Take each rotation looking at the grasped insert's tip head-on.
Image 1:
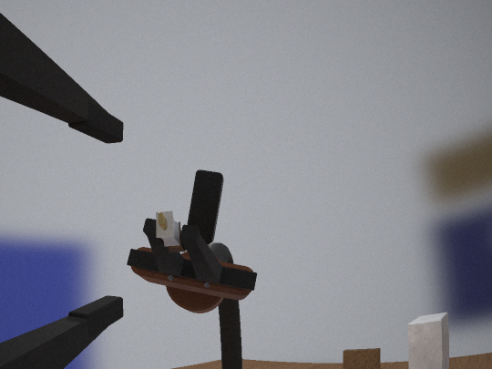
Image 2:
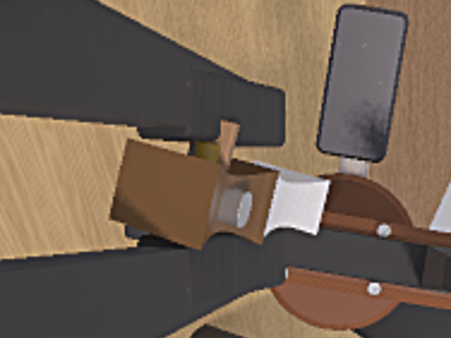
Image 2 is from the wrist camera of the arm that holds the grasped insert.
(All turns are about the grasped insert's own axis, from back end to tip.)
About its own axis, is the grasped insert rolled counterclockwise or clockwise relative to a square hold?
Counterclockwise

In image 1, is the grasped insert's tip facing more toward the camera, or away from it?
Toward

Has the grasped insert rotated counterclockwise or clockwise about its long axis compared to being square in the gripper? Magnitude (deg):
15 degrees counterclockwise
